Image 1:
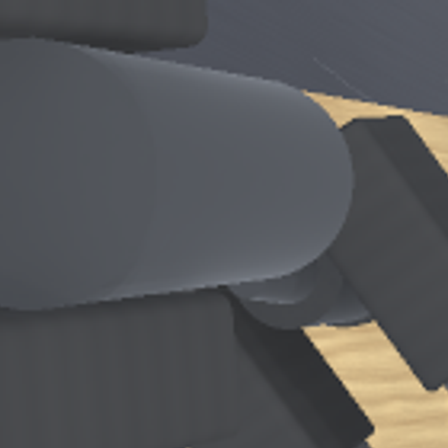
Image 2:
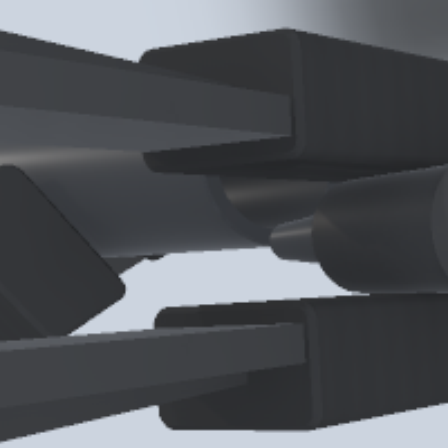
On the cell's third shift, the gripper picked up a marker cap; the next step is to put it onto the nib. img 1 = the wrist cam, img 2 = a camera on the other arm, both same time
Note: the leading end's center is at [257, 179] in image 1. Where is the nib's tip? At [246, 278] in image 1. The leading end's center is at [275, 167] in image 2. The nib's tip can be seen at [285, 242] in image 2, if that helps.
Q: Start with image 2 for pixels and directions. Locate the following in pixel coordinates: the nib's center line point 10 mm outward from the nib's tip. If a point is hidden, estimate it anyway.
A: [219, 246]

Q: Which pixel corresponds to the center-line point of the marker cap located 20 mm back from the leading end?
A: [156, 179]

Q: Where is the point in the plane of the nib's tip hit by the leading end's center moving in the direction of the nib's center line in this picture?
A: [322, 161]

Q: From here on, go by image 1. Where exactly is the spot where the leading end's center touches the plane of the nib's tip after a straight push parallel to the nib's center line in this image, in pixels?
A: [287, 179]

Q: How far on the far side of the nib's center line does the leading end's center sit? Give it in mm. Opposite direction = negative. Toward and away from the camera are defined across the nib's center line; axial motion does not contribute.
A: -4.7

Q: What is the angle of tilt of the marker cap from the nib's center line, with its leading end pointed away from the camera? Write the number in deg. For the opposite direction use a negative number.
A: 0

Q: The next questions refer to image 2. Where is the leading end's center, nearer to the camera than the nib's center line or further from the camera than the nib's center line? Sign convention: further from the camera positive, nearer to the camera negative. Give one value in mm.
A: 5.9
